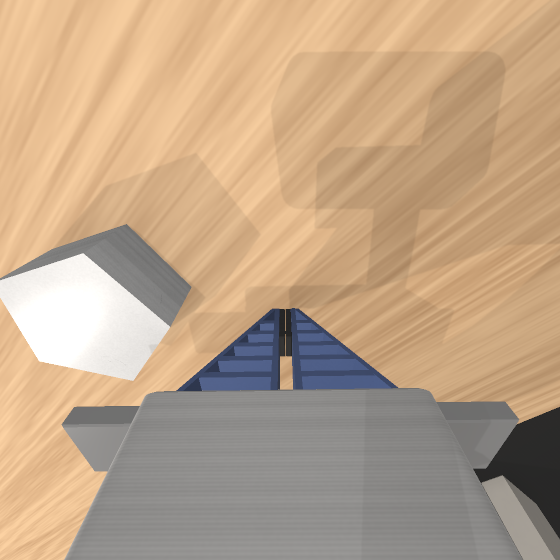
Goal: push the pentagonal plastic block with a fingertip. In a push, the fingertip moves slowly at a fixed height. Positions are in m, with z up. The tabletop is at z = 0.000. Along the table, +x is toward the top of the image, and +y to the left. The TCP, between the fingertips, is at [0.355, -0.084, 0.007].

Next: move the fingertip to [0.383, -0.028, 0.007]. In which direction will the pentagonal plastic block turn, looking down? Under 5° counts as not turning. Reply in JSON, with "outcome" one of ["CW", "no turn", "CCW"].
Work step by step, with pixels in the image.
The push goes from [285, 317] to [149, 263].
In the image, it goes mostly left.
The center of mass is at [106, 304]. Projected to the push's height, it's at [116, 294].
The push's line passes above the center of mass.
Pushing left, above the center of mass, turns it counterclockwise.
Answer: {"outcome": "CCW"}

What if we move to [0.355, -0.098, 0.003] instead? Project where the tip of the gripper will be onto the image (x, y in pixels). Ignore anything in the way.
[314, 313]
